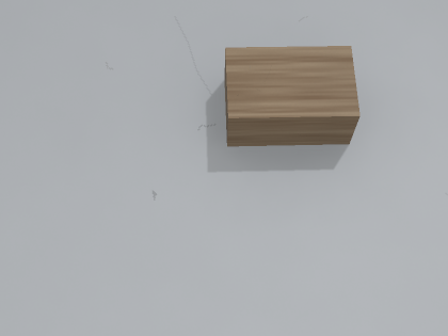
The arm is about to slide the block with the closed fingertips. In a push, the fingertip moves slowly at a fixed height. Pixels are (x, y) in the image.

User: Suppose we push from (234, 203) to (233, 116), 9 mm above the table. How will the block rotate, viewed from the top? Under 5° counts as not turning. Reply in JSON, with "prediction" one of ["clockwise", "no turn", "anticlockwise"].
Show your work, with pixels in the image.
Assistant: In the image, it goes mostly up.
The center of mass is at (288, 96). Projected to the push's height, it's at (287, 100).
The push's line passes left of the center of mass.
Pushing up, left of the center of mass, turns it clockwise.
Answer: {"prediction": "clockwise"}
